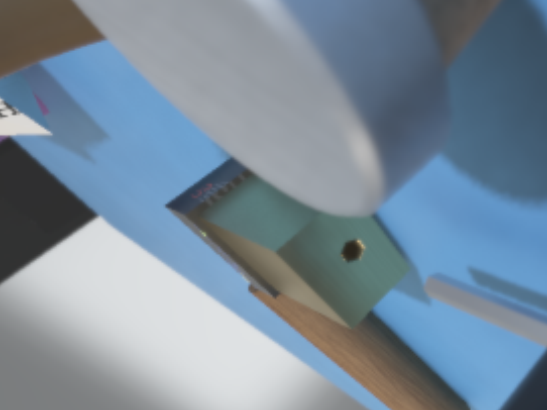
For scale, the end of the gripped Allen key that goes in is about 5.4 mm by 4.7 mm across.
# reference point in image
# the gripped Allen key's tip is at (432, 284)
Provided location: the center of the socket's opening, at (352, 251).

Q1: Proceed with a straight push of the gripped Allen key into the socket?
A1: Yes. It's lined up and straight, so slide it straight in.

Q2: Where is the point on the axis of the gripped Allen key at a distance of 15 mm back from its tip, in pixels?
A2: (484, 305)

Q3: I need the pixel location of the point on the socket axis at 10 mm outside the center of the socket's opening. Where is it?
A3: (379, 262)

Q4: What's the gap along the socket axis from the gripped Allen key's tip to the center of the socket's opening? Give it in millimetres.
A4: 27.9 mm

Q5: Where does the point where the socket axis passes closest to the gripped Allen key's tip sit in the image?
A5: (432, 284)

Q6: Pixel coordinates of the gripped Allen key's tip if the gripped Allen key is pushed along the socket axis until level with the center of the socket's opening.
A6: (352, 251)

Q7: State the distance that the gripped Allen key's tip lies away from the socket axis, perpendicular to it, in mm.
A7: 0.0
